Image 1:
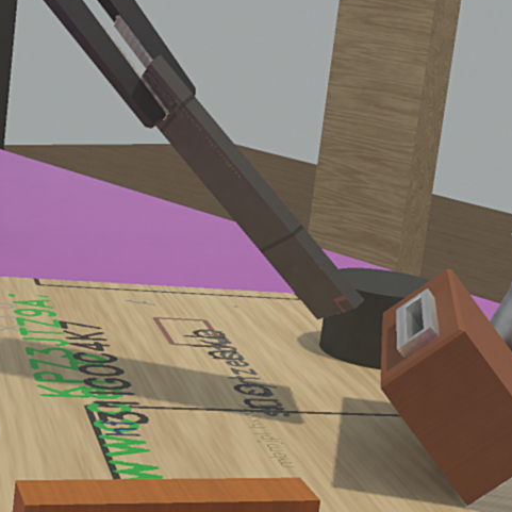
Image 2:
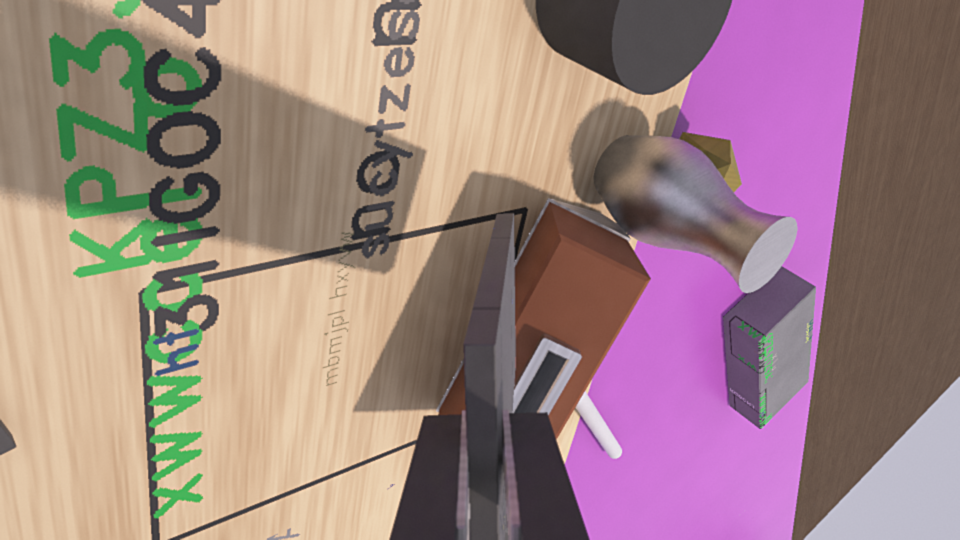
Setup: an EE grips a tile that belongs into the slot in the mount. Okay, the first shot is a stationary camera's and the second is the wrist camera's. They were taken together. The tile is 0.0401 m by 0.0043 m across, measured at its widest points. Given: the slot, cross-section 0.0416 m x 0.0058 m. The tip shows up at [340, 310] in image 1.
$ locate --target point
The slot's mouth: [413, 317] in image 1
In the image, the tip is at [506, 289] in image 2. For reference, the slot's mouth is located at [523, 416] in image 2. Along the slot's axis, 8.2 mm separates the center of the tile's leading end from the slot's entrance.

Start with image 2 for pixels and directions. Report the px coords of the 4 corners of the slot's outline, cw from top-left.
[548, 351], [567, 360], [499, 478], [481, 470]

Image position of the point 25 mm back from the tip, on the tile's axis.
[502, 318]

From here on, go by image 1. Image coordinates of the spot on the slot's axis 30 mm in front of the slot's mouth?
[354, 236]

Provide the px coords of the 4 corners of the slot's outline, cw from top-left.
[404, 306], [419, 295], [422, 329], [406, 340]

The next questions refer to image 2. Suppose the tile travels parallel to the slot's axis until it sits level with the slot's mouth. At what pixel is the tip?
[506, 280]

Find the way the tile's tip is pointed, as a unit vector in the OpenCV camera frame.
[0.07, -0.24, 0.97]

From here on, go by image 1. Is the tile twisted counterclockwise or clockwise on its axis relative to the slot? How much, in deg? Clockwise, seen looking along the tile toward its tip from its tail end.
27.7 degrees counterclockwise

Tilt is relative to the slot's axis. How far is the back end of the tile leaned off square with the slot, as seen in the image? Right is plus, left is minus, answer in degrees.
-3.3°

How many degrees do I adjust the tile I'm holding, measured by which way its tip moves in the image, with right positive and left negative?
-3.3°

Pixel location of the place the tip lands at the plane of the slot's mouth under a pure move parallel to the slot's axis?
[354, 330]

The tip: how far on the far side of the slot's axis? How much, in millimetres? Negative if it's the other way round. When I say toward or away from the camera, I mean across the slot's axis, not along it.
37.2

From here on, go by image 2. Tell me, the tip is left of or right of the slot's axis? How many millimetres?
2.6 mm left

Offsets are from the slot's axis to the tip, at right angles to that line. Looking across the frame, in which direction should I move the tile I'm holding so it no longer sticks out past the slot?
To the right.
